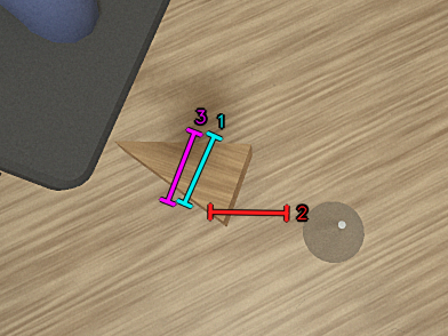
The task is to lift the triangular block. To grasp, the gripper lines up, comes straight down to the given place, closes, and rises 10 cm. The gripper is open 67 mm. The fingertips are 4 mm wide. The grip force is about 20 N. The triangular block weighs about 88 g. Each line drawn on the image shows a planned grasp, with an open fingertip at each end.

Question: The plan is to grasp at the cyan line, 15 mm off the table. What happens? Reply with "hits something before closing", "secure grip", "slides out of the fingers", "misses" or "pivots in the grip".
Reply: secure grip
